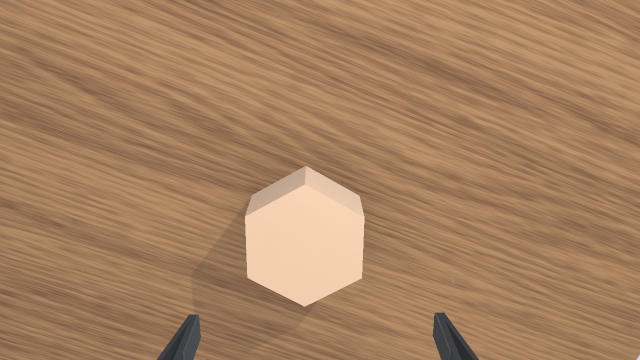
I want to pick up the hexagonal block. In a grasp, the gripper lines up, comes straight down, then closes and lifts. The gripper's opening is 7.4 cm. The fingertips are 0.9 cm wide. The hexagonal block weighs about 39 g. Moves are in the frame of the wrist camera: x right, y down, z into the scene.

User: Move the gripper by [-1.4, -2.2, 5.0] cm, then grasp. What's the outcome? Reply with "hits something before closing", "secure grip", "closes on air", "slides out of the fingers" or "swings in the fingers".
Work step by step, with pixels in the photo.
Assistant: Open fingertips: [195, 239] and [373, 238]
Their height above the table: 1.2 cm
Way in: clear.
The fingers overlap it by 1.1 cm from their tips.
Width at the pads: 4.6 cm
Once gripped, the pads press on it head-on.
Weight: about 39 g
Center of mass: [305, 235], 0.1 cm horizontally from the middle of where it's gripped
The pads can hold that.
Answer: secure grip
